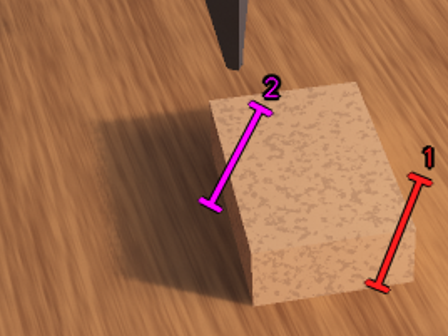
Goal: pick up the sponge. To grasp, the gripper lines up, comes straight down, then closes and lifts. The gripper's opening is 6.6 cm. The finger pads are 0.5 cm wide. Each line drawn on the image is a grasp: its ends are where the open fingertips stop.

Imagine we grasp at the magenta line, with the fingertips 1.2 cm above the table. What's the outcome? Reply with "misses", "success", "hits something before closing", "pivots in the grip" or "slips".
slips
